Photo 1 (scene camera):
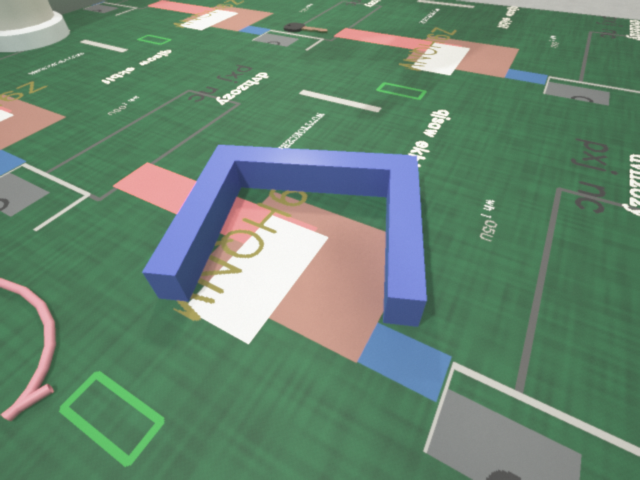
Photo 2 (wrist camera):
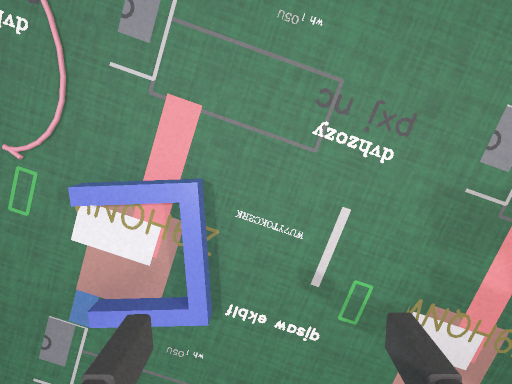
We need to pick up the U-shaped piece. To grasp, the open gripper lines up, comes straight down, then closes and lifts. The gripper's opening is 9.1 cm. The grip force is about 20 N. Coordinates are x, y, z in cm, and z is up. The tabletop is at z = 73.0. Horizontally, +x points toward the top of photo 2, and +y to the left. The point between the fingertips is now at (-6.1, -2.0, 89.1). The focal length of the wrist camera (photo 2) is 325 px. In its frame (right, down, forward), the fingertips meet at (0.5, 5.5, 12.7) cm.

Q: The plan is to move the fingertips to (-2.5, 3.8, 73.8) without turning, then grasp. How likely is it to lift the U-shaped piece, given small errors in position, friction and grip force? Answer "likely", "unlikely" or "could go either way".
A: unlikely

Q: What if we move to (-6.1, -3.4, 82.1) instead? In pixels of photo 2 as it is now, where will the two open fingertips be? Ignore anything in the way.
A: (214, 261) and (366, 259)
